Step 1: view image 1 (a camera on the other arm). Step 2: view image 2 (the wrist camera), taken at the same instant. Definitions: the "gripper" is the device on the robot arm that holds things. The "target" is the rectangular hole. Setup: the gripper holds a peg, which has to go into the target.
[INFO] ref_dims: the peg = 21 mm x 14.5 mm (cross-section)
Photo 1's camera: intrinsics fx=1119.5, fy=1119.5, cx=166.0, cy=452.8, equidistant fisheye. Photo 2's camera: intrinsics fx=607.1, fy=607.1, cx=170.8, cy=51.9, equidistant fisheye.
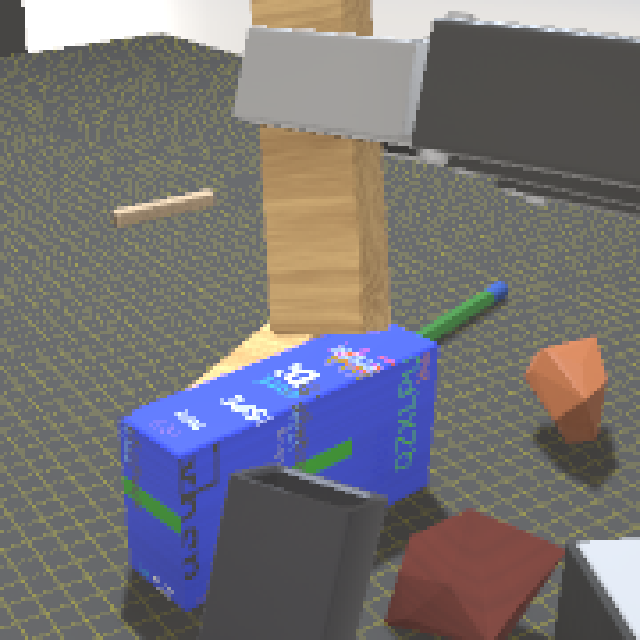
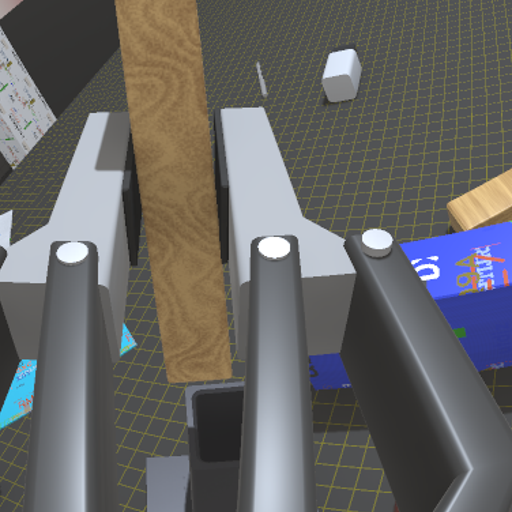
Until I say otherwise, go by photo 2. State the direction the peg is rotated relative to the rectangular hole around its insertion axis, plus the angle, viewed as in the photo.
clockwise, 3°
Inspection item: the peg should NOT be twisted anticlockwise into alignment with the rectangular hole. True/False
False
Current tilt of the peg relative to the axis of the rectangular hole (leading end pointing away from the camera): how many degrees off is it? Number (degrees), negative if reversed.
-13
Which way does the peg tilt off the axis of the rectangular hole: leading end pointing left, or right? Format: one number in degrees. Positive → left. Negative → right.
-5
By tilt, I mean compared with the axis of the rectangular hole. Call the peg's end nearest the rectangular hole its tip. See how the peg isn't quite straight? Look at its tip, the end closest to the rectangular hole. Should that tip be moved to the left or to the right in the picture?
Left
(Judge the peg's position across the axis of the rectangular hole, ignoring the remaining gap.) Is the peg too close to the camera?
Yes.
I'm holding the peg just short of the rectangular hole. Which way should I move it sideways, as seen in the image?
Right.
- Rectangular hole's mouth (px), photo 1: [310, 485]
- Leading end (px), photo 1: [331, 333]
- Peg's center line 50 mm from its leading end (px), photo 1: [317, 90]
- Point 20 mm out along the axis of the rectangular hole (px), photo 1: [328, 395]
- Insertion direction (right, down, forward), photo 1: [-0.17, 0.96, 0.22]
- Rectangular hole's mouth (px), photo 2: [228, 423]
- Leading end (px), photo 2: [200, 356]
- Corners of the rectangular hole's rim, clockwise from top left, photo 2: [194, 392], [254, 387], [266, 455], [200, 461]
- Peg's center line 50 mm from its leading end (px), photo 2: [177, 164]
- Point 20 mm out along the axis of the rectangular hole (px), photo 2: [230, 383]
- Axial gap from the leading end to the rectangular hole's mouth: 33.8 mm
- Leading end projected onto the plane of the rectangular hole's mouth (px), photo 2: [201, 428]
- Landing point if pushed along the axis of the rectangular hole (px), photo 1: [299, 491]
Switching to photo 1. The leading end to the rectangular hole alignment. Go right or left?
Right
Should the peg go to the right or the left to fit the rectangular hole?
It should go to the right.
